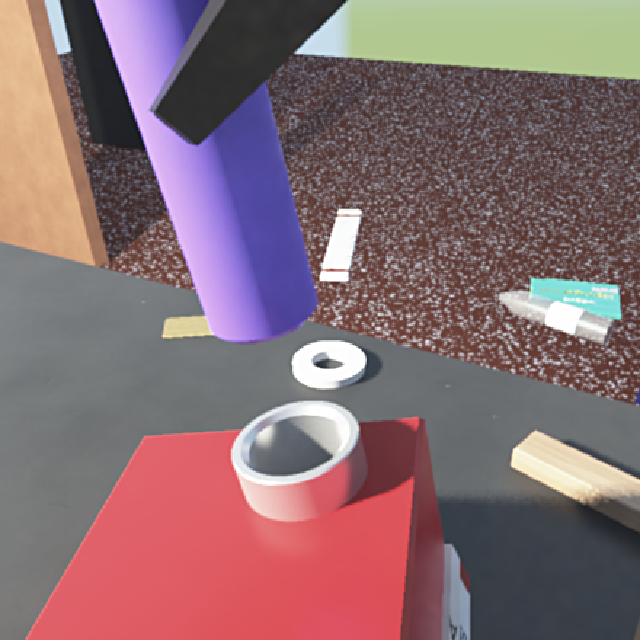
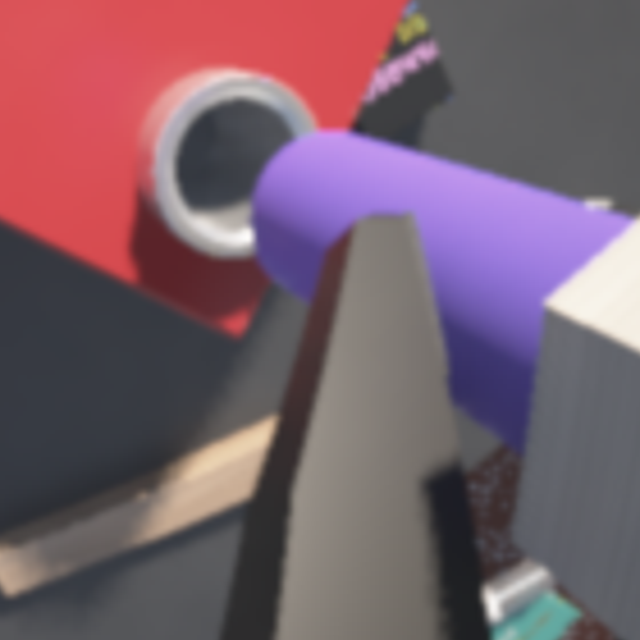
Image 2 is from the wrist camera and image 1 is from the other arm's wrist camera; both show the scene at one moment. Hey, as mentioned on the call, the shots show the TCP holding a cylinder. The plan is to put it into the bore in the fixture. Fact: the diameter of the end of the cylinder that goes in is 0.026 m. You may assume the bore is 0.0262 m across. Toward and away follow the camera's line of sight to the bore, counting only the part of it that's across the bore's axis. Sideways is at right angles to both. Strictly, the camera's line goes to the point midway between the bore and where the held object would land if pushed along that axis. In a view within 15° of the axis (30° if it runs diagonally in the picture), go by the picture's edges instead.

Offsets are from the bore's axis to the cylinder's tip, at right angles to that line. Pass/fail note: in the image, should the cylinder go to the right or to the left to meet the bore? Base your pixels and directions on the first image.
To the left
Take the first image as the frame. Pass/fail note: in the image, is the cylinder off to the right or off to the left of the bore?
Off to the right
